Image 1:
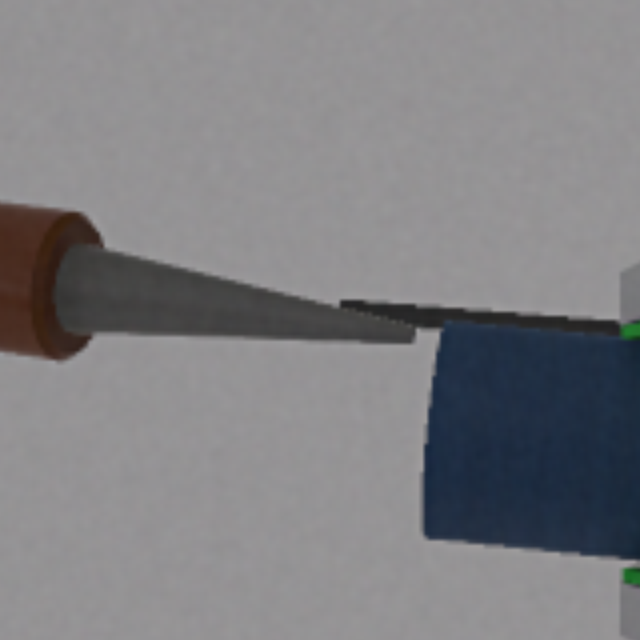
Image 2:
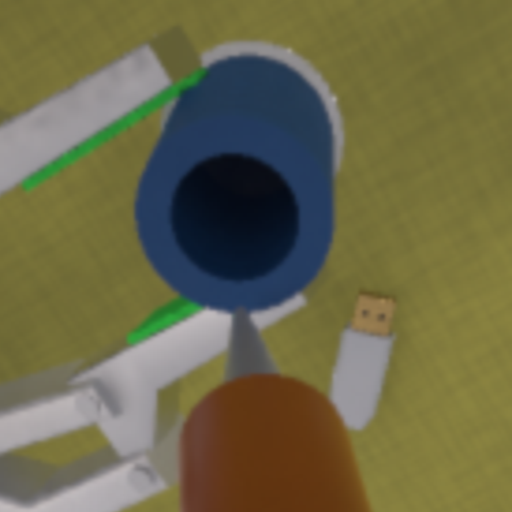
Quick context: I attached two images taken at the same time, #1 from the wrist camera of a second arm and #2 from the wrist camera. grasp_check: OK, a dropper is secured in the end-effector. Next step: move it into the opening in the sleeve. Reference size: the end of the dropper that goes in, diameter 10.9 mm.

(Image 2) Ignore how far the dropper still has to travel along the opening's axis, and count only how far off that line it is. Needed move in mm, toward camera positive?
11.5 mm

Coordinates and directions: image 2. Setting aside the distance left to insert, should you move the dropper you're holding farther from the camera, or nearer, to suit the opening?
Nearer

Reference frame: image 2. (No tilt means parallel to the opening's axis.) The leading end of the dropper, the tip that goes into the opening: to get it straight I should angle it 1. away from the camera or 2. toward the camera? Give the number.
2

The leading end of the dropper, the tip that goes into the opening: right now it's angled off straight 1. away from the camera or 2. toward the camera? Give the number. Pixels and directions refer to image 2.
1

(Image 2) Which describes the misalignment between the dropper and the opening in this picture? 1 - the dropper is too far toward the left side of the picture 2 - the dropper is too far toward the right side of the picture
2

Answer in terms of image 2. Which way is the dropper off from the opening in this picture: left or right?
right

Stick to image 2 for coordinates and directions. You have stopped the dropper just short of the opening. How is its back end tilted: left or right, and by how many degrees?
Right, 6.4°

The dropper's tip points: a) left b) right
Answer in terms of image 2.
a

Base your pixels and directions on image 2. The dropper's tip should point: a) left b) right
b
